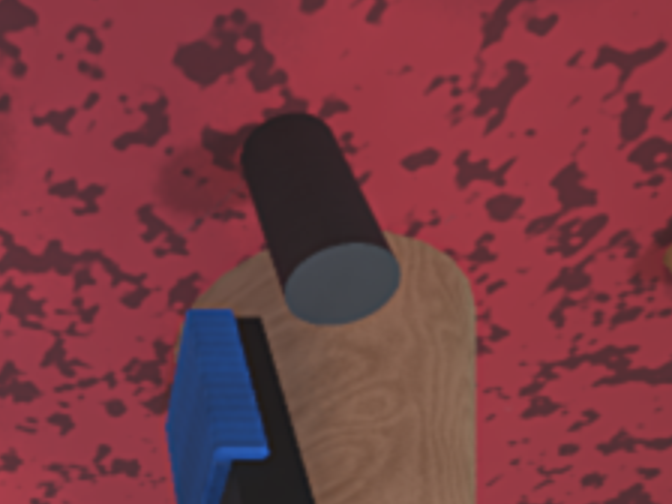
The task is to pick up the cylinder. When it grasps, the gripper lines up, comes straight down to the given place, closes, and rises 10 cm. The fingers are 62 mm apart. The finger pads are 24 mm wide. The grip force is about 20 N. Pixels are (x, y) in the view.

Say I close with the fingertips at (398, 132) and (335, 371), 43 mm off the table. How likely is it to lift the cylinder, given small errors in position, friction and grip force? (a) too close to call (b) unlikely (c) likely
a
